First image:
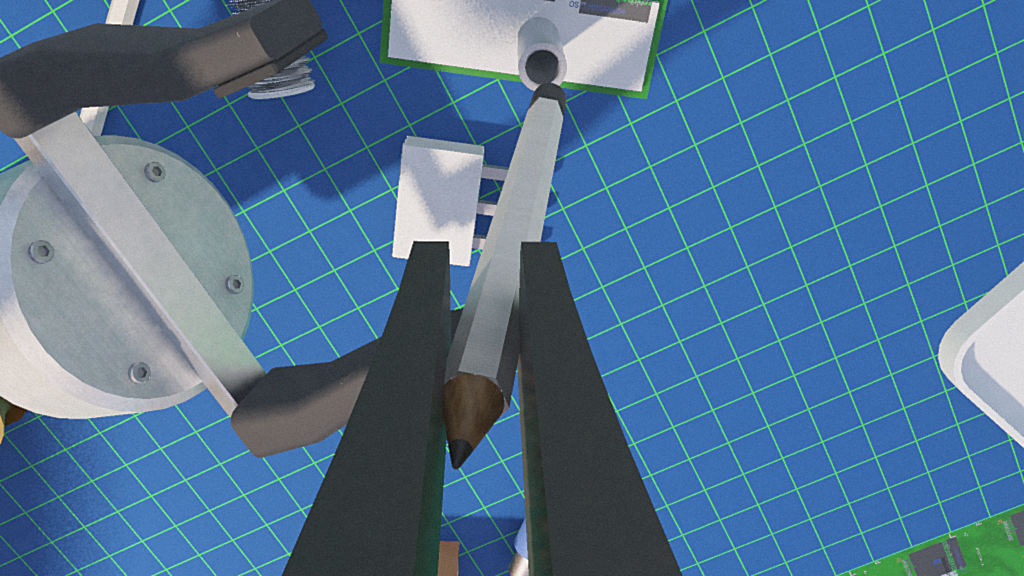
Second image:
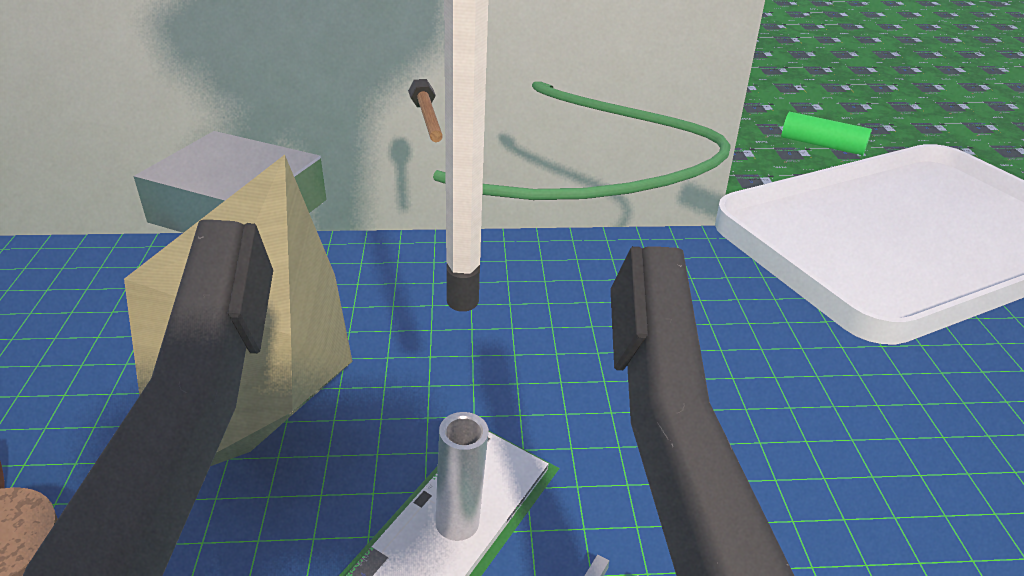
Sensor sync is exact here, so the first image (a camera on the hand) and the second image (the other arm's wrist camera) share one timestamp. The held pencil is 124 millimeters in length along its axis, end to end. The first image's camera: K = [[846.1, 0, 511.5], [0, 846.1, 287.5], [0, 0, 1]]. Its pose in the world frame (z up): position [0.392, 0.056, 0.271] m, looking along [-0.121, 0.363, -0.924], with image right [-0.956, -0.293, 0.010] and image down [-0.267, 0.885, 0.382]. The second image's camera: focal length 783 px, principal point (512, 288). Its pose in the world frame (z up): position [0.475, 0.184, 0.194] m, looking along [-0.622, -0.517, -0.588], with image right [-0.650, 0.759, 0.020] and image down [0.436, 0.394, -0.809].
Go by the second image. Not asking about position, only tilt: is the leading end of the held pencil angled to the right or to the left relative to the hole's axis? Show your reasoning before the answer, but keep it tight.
Leading end at (462, 303)
50 mm back along its center line: (464, 111)
If it were straight, that would be at (475, 99)
The difference has a component of 9.3 px to the left
At about 5.37 px/mm, that's 9.3 / 5.37 = 1.7 mm
Its tail end leans asin(1.7 / 50) = 2° that way, so its leading end points to the right
So: Right
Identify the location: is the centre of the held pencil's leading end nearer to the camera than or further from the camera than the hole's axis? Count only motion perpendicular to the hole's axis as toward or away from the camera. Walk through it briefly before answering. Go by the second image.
The second image: leading end at (462, 303), hole at (463, 430)
The first image: leading end at (549, 98), hole at (542, 67)
Let g be the gap along the axis, d the offset away from the second image's camera, and s the offset to the right in the second image
s ≈ -2.4 mm
In the second image it looks 28.5 mm out along the axis: 0.66 g + 0.75 d + 0.01 s = 28.5
In the first image it looks 0.5 mm across the axis (right is positive): 0.97 d + 0.25 s = 0.5
Solving: g = 41.9 mm, d = 1.1 mm
So: Further
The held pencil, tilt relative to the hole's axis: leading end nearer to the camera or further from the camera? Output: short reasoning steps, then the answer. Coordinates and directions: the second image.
If it were straight, the held pencil would be seen about 50° from end-on
It's seen about 45° from end-on
Its tail end leans 50 - 45 = 5° nearer to the camera, so its leading end points further from the camera
So: Further
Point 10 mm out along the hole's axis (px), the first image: (543, 76)
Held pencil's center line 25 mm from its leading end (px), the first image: (540, 132)
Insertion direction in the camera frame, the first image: [0.00, -0.45, 0.89]
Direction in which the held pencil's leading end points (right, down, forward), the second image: [-0.05, 0.72, 0.69]
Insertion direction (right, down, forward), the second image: [-0.09, 0.78, 0.62]
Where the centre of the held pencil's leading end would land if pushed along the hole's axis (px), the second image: (455, 426)
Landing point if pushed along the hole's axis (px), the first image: (543, 57)
